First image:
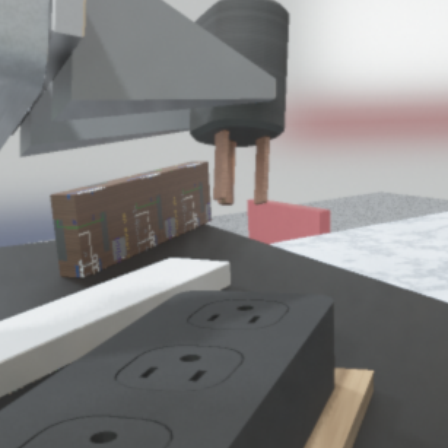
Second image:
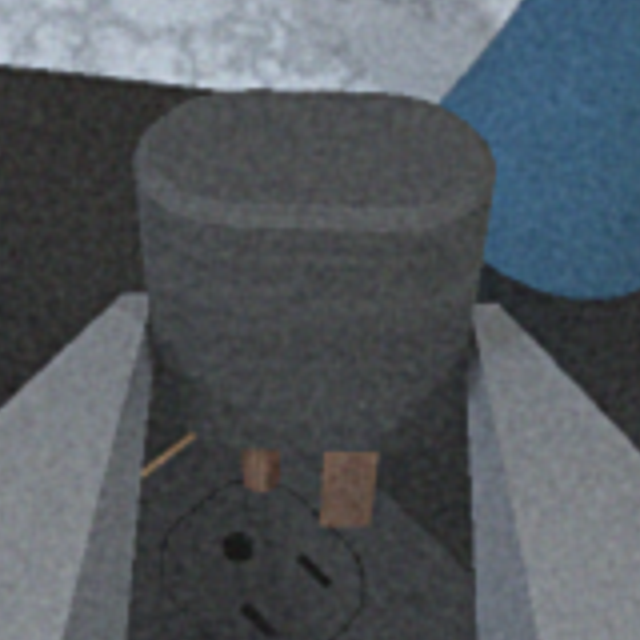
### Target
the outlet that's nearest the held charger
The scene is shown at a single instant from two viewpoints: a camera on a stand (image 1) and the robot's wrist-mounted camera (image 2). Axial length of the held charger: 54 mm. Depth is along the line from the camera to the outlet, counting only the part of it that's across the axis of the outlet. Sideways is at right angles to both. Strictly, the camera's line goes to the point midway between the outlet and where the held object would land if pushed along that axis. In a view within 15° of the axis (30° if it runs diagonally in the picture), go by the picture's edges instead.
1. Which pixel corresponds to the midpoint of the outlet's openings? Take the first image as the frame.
(239, 313)
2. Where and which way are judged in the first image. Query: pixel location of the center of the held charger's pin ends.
(233, 203)
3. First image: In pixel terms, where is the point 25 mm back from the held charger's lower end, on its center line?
(236, 116)
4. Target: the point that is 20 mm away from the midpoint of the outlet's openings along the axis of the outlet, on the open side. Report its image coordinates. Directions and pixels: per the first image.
(235, 249)
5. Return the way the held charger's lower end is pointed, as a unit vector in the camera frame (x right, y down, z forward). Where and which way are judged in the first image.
[-0.04, 1.00, 0.05]
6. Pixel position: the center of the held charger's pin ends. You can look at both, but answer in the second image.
(306, 481)
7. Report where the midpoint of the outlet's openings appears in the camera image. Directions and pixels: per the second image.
(263, 572)
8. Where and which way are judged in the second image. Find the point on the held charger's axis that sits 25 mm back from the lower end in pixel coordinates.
(309, 349)
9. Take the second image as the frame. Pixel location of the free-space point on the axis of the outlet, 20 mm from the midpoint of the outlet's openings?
(287, 523)
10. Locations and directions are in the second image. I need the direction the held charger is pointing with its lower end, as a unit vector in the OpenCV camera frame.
[-0.03, 0.71, 0.70]
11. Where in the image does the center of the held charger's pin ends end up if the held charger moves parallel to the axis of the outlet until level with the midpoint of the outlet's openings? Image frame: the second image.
(262, 571)
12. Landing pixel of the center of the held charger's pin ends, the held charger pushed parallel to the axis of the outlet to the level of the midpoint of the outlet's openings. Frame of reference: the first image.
(239, 313)
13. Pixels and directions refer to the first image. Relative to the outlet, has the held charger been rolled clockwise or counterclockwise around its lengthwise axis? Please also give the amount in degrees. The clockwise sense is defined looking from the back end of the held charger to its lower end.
42° counterclockwise
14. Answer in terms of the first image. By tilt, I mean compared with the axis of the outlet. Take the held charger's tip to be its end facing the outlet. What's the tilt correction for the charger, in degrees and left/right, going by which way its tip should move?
5° right
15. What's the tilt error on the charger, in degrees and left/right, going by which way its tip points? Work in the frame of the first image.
5° left
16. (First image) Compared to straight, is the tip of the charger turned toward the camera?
Yes
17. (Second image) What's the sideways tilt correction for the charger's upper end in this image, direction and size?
Right, 14°
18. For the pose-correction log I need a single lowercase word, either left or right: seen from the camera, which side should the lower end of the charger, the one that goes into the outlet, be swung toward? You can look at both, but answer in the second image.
left
